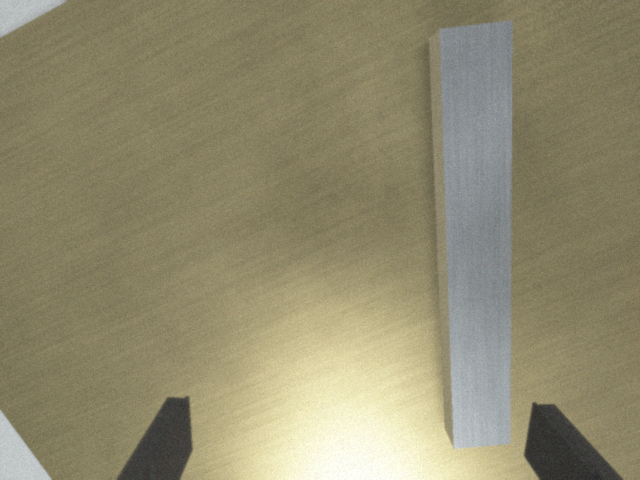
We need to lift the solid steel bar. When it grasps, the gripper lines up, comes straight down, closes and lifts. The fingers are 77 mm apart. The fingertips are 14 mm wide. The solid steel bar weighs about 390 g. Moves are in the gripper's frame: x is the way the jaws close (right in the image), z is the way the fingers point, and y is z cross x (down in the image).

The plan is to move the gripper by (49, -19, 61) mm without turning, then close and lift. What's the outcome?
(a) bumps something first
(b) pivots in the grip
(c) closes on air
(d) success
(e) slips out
c

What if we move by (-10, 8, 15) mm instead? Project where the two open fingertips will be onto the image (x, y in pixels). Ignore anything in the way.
(174, 410) and (457, 415)
